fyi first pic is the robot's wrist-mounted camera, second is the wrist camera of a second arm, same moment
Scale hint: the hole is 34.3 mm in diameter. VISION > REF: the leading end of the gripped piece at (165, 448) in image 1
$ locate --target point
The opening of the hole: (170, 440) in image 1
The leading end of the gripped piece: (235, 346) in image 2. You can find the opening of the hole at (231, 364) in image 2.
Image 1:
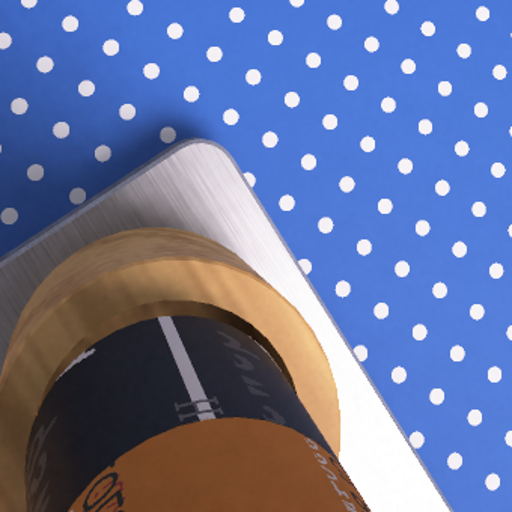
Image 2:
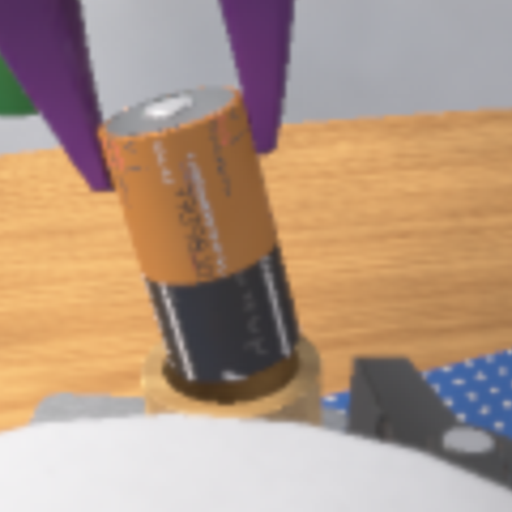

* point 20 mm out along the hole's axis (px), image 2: (226, 293)
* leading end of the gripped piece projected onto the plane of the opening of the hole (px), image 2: (236, 363)
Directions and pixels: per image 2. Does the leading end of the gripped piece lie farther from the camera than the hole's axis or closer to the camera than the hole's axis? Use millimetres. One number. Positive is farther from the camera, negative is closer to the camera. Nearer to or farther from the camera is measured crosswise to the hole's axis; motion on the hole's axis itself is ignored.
+0.3
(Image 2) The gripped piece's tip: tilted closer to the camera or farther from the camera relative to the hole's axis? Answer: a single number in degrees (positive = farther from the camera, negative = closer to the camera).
-3.8
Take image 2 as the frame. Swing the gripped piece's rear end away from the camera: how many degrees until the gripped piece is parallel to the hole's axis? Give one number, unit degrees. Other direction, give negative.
-3.8
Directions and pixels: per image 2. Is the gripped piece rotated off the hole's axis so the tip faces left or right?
right
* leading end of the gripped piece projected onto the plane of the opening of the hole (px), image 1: (161, 435)
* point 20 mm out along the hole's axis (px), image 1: (188, 502)
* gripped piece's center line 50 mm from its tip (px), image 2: (182, 156)
